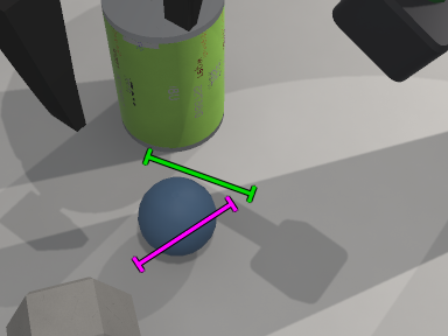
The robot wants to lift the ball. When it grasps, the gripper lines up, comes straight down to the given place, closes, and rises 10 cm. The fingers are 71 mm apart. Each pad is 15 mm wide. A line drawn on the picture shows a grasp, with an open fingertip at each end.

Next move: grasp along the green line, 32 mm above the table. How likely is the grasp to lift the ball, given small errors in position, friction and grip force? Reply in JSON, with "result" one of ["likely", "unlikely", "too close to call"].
{"result": "unlikely"}
